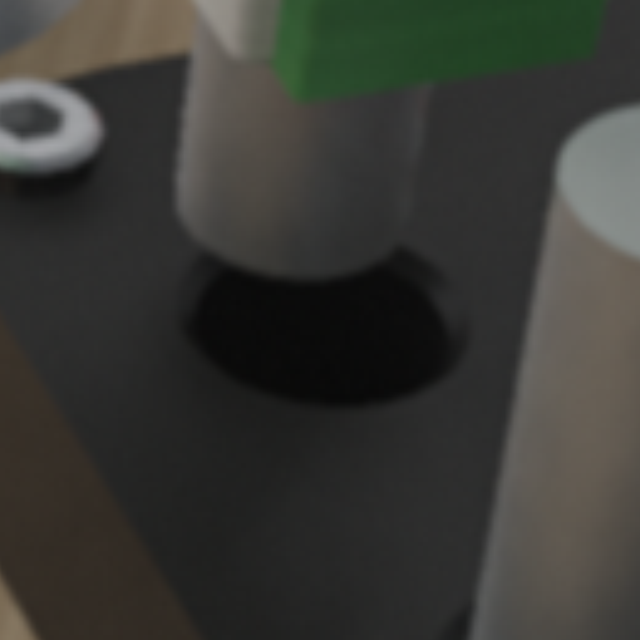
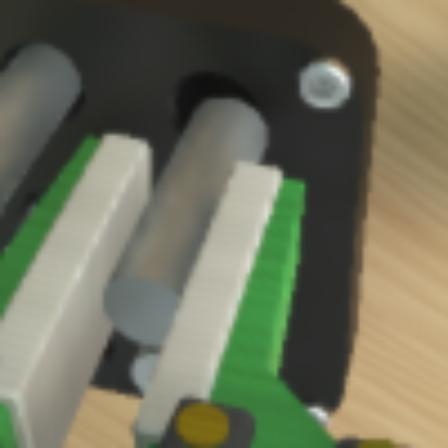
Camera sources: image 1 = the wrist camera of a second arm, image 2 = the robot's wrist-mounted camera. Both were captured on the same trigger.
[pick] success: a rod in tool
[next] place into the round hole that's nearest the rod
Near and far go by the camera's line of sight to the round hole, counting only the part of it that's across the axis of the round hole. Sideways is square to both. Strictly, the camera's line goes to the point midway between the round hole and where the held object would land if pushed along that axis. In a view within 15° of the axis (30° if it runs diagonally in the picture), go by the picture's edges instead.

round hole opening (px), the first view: (323, 313)
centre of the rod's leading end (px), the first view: (291, 205)
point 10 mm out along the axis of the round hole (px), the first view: (349, 130)
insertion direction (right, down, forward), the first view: [-0.10, 0.76, 0.64]
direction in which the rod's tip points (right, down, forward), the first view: [-0.11, 0.76, 0.65]
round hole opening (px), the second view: (214, 114)
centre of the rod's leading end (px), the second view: (229, 131)
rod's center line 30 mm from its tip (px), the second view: (156, 289)
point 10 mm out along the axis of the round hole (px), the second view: (192, 158)
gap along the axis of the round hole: 4 mm
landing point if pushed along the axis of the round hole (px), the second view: (237, 114)
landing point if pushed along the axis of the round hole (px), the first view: (282, 273)
